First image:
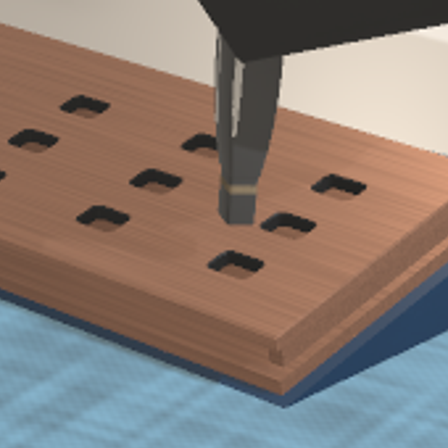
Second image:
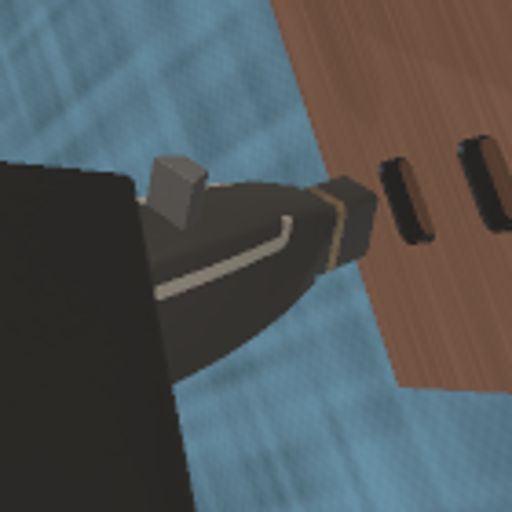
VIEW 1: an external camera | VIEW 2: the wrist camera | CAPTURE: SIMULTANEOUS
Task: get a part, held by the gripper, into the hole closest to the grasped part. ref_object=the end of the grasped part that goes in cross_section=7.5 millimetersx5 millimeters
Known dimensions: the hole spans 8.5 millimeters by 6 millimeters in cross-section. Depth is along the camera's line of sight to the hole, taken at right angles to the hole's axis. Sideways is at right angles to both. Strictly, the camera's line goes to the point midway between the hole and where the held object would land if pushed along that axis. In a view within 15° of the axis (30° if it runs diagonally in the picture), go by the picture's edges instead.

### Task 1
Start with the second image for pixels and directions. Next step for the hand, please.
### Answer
Swing the part's tail end 17.2 degrees further from the camera, pivoting on its tip. Twist it 37.3 degrees anticlockwise, as seen from its tail end. Move the part 1.9 mm further from the camera. Then push it straight in.
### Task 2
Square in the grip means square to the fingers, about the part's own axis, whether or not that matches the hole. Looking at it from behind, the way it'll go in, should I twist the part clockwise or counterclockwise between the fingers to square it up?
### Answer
clockwise
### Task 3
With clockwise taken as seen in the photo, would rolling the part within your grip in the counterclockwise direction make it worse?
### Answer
Yes
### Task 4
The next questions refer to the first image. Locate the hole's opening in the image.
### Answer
(235, 264)
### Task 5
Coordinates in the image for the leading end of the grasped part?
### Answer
(235, 218)
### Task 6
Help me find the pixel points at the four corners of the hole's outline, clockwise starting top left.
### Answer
(205, 266), (227, 249), (265, 263), (244, 279)
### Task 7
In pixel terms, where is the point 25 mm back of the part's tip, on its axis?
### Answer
(247, 77)
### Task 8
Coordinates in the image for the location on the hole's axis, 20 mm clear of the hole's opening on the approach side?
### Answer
(224, 164)
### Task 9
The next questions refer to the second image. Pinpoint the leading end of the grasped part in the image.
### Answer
(354, 215)
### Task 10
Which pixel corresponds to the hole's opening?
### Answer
(405, 200)
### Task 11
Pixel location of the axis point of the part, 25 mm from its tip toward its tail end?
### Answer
(186, 277)
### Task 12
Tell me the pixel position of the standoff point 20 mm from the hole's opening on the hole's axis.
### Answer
(254, 255)
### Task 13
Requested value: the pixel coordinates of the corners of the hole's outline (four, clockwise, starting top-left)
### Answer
(377, 165), (407, 158), (436, 238), (404, 242)
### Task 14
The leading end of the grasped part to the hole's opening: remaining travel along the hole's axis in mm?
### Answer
8.1 mm
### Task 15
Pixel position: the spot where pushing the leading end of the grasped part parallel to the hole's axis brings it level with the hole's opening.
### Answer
(413, 194)
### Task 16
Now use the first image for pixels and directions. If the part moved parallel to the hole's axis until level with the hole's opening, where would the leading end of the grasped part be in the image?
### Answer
(240, 258)
